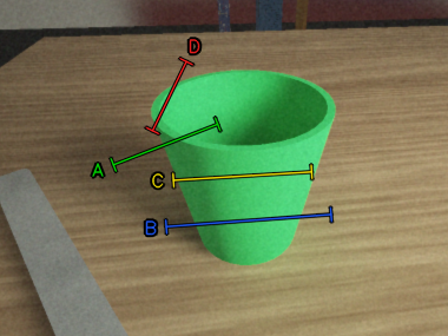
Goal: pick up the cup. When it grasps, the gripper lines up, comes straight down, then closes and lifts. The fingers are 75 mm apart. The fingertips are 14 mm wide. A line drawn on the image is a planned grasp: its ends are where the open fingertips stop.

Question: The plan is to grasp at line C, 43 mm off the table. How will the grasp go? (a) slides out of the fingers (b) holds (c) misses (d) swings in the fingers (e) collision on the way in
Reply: e
